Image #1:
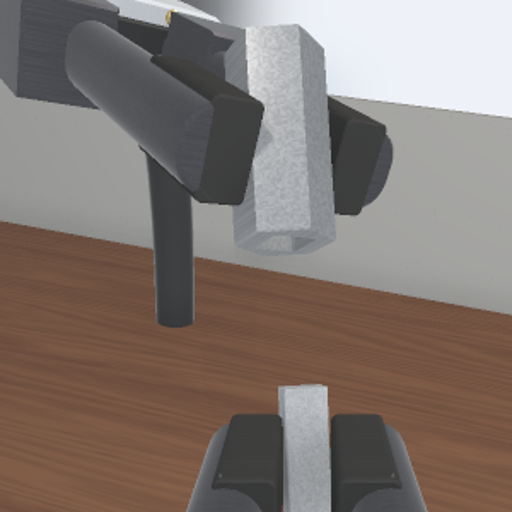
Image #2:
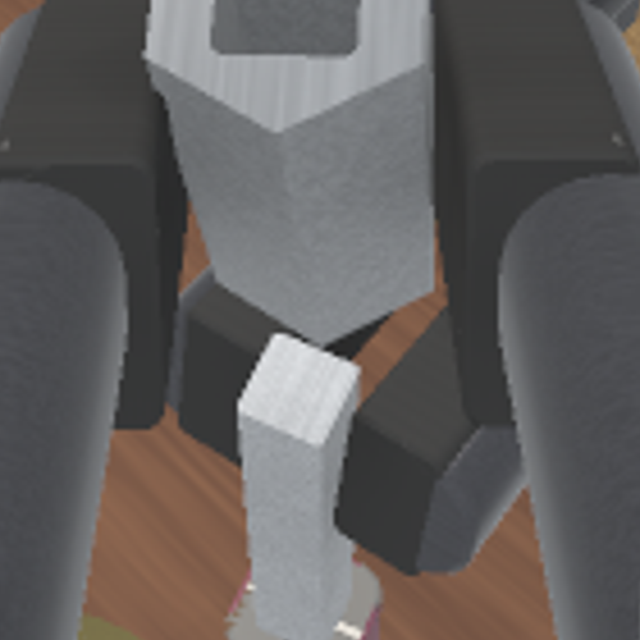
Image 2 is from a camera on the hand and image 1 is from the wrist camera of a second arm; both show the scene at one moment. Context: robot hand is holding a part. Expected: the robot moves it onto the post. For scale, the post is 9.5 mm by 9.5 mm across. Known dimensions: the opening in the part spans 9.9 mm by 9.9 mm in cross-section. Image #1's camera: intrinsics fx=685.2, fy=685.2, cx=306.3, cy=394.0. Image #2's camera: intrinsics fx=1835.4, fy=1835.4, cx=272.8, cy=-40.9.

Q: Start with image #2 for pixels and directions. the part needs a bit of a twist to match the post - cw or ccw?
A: cw
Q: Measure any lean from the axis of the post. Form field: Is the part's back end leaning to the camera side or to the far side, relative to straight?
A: The back end leans 7° to the camera side.
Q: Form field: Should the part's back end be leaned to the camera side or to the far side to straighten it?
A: The back end should be leaned 7° to the far side.
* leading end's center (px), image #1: (285, 243)
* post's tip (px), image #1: (302, 386)
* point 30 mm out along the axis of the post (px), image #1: (296, 246)
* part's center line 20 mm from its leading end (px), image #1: (280, 150)
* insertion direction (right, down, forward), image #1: [0.04, 1.00, 0.08]
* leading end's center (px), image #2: (328, 229)
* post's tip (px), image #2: (298, 388)
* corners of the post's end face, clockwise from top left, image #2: (275, 330), (361, 366), (321, 448), (234, 409)
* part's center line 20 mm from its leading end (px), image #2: (311, 129)
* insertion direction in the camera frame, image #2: [0.02, 0.62, 0.78]
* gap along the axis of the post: 30.3 mm
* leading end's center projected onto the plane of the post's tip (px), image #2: (328, 383)
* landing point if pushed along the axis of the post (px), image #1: (291, 387)
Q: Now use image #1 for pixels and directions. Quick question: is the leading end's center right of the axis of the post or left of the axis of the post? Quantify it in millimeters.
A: 2.2 mm left
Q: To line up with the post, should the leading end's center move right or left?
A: right
